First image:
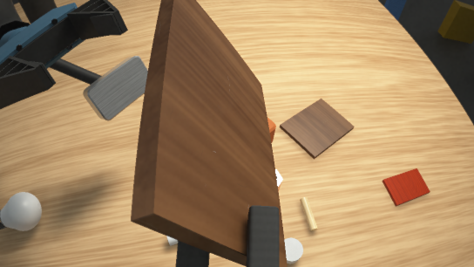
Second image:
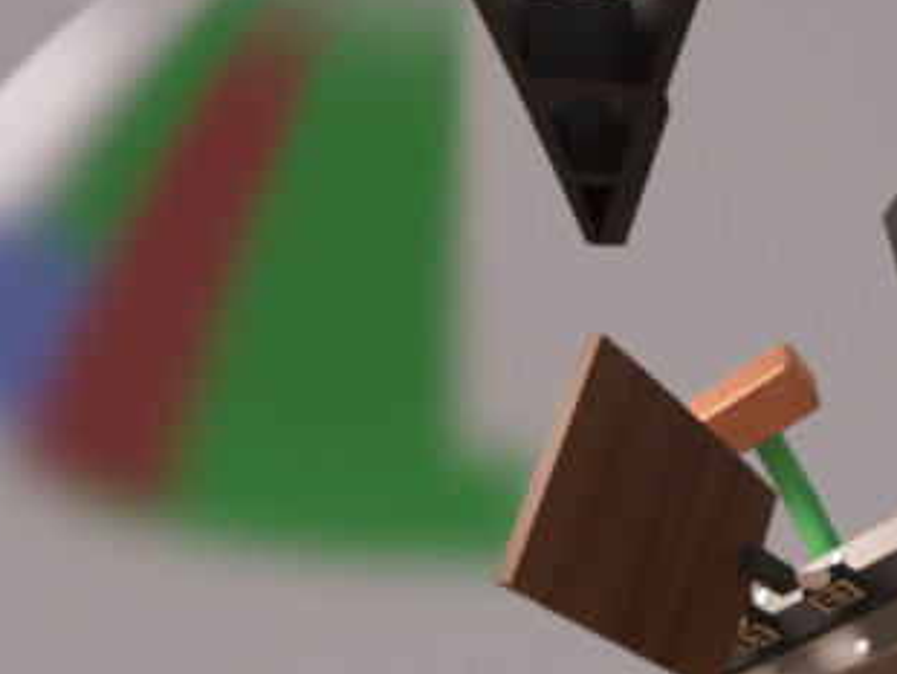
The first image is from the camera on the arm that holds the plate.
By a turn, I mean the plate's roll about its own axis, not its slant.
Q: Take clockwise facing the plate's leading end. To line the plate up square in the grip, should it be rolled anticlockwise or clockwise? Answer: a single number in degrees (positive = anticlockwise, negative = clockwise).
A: 31
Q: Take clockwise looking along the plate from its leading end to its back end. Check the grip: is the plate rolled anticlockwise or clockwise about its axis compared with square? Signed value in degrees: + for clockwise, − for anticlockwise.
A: 31
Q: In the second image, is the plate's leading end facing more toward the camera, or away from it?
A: toward
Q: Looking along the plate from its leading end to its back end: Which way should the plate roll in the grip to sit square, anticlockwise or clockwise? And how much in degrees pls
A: anticlockwise, 31°
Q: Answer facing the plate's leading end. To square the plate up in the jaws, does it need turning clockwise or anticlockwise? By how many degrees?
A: anticlockwise, 31°
